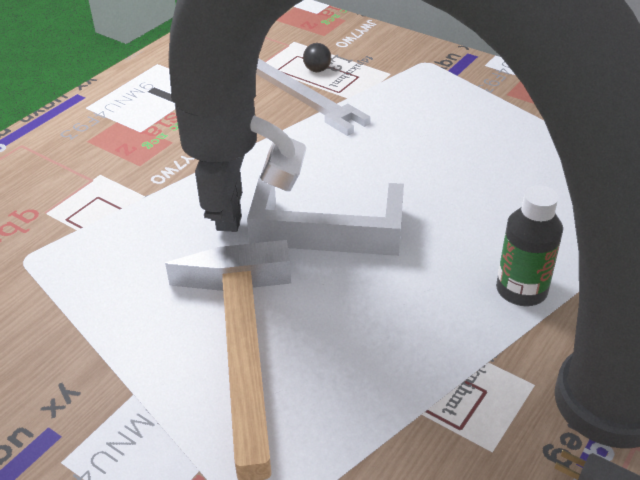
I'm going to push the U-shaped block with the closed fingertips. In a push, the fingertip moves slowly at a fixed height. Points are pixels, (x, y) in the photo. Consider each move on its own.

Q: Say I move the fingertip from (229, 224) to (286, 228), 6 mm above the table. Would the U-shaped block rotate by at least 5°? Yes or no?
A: No

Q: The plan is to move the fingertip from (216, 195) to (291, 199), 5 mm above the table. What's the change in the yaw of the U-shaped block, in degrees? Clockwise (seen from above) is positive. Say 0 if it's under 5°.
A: 9

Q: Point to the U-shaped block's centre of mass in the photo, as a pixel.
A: (325, 222)
